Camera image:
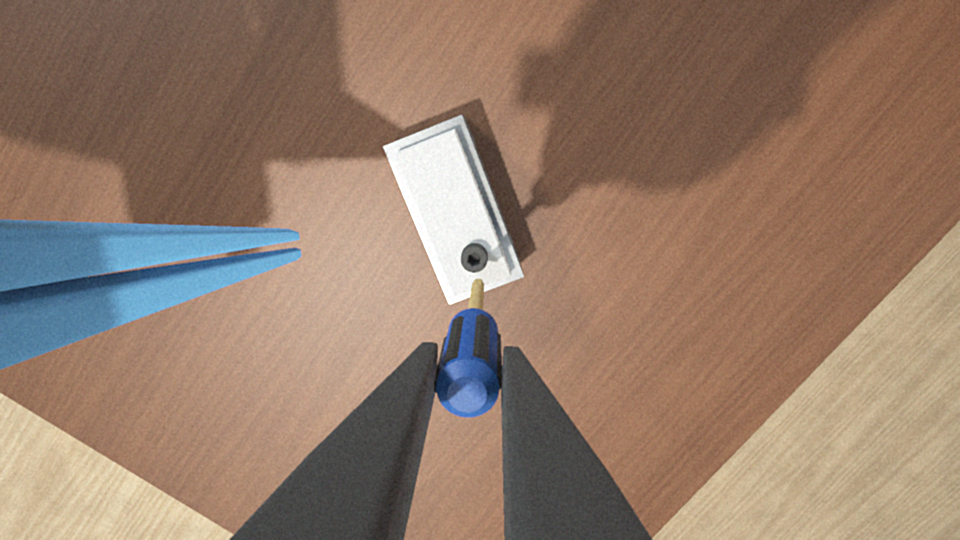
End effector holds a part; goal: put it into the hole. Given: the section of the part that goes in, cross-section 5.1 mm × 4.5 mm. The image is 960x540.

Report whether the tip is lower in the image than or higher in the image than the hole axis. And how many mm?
lower, 6 mm
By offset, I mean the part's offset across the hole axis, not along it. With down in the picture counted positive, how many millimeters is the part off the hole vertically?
6 mm
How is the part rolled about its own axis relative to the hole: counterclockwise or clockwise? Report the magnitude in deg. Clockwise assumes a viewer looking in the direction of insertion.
clockwise, 24 degrees
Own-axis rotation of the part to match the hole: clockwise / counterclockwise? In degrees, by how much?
counterclockwise, 24 degrees
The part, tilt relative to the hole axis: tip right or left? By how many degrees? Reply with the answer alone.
0 degrees
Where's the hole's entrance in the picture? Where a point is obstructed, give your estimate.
x=474, y=259
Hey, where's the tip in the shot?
x=478, y=283
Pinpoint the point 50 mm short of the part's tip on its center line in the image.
x=473, y=327
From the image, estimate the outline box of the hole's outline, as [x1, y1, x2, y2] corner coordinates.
[467, 253, 480, 266]
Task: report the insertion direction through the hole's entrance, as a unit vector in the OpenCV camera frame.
[0.02, -0.25, 0.97]
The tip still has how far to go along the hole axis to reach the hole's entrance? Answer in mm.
Hard to tell from nearly end-on: about 6 to 31 mm. A side view would settle it.
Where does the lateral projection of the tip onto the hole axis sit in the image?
x=472, y=268
